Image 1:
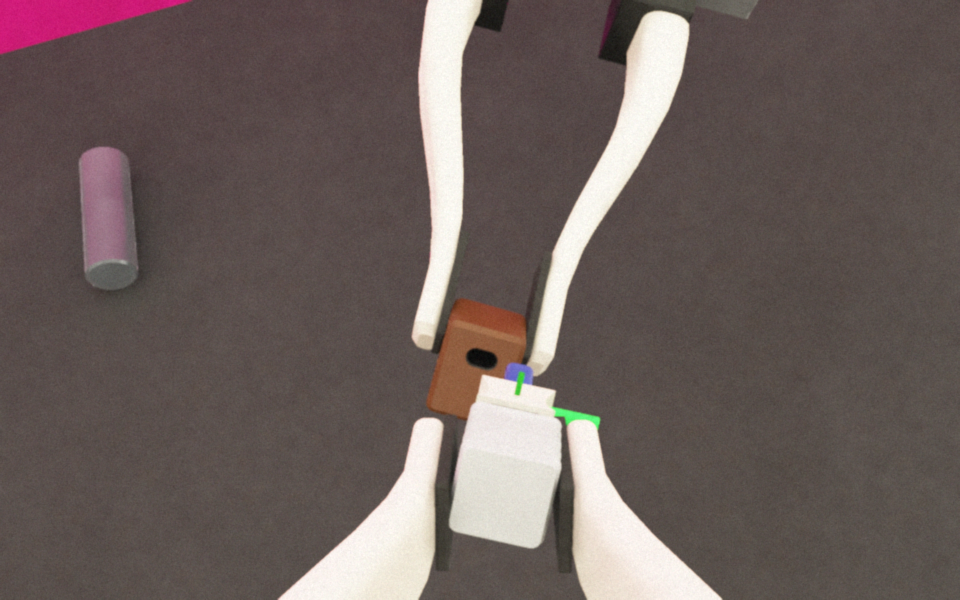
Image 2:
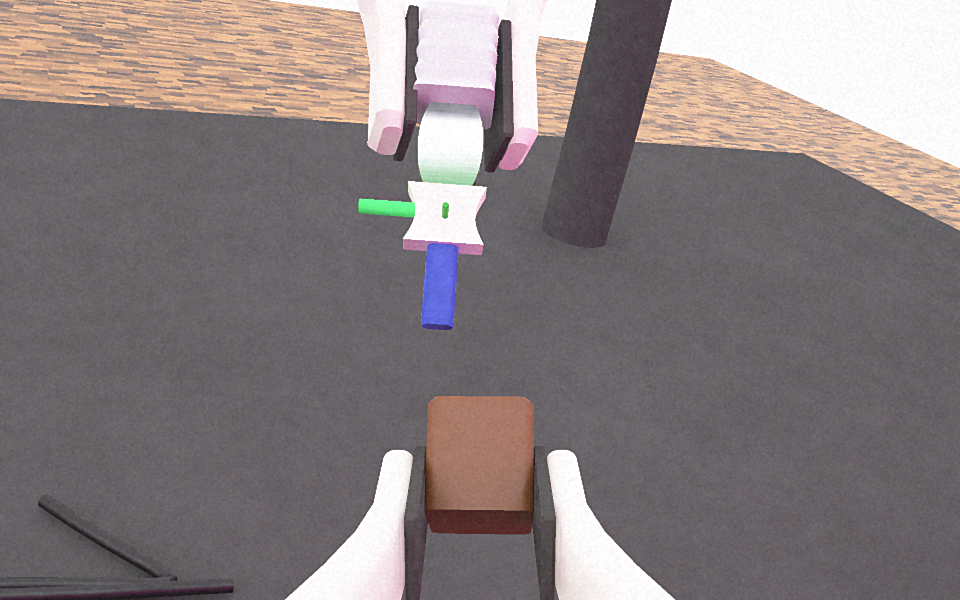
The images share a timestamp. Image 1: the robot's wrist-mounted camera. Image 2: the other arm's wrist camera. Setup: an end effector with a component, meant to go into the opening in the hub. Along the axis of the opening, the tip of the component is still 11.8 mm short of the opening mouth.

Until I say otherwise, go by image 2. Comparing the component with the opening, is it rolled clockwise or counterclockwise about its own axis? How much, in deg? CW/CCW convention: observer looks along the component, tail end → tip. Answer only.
Counterclockwise, 4°

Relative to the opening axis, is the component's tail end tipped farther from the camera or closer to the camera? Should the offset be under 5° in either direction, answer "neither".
neither

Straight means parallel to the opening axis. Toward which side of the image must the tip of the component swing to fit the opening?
Right

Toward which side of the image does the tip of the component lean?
Left

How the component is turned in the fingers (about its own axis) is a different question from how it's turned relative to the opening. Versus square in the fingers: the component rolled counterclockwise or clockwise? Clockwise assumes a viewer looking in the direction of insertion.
Clockwise

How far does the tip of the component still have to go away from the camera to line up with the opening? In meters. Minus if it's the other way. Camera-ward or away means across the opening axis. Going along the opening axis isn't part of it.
0.003

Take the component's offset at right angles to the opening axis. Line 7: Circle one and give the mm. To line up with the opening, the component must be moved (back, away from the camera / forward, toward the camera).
Back, away from the camera, 3 mm
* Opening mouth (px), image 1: (481, 359)
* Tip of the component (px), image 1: (519, 370)
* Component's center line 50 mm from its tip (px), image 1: (505, 476)
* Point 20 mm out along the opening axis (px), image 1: (476, 394)
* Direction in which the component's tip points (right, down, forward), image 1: [0.08, -0.23, 0.97]
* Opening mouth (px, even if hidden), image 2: (479, 406)
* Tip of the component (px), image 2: (437, 326)
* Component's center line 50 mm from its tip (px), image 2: (456, 59)
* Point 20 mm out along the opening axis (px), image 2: (481, 289)
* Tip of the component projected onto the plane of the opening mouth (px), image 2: (434, 398)
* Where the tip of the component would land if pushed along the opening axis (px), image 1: (520, 351)

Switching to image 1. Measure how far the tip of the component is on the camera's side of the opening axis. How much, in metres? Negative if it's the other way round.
0.002

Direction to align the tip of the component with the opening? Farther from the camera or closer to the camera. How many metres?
Farther, 0.002 m
